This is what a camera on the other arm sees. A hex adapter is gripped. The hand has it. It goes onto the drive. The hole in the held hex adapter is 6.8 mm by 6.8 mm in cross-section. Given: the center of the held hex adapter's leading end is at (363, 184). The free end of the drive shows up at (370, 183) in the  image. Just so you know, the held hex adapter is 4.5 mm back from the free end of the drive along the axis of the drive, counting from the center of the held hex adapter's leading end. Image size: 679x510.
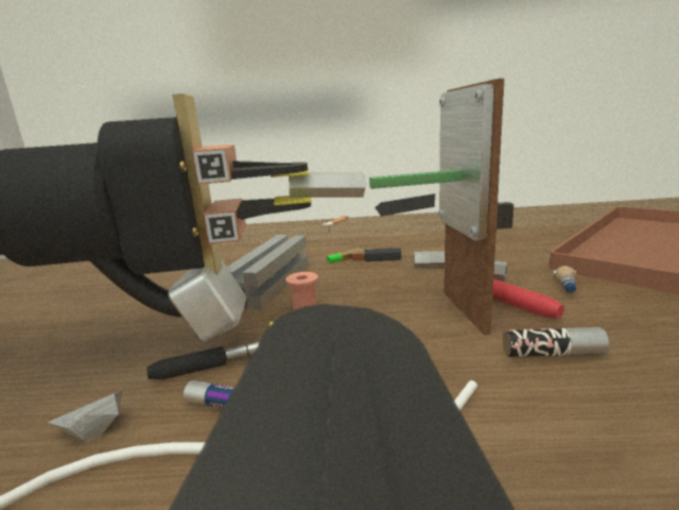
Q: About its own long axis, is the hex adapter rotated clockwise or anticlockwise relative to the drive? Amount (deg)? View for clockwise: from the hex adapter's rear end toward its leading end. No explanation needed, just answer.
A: Clockwise, 4 degrees

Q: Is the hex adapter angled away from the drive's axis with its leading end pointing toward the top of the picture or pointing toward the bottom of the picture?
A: Down

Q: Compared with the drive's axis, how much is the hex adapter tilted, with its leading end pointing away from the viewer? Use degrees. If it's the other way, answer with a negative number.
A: 1

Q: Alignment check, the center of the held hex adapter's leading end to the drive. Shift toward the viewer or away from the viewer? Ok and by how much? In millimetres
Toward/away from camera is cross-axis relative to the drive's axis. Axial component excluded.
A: Hard to tell from this view: somewhere between 8.0 mm toward and 6.0 mm away. I'd look again from closer, or from another side.

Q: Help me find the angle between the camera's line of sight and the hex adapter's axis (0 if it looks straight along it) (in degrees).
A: 79 degrees

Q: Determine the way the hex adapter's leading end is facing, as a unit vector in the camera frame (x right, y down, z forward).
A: [0.99, -0.02, 0.12]
